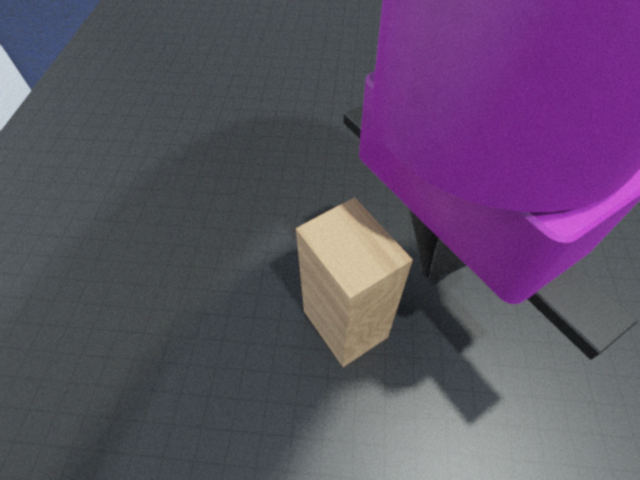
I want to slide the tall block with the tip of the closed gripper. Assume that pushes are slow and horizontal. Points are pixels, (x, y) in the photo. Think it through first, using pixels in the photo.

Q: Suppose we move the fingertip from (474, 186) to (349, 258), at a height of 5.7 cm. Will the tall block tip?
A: Center of mass: (348, 290)
The push is 5.7 cm up, and the edge of the base is 1.2 cm past the center of mass.
Tipping takes table friction over about 0.2, and most tables have more.
Answer: Yes.
